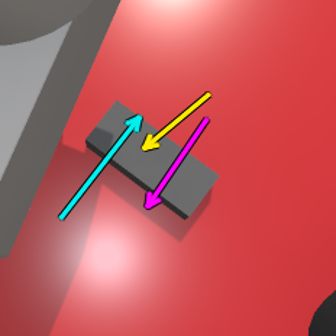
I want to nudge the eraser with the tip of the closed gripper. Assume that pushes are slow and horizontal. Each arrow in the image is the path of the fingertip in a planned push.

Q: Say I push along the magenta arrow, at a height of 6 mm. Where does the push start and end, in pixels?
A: From [206, 119] to [147, 206]

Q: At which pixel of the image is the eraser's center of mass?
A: [150, 160]

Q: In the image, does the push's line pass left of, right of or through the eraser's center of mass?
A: Right of it

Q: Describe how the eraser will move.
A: It slides, and turns clockwise by about 55° (seen from above).
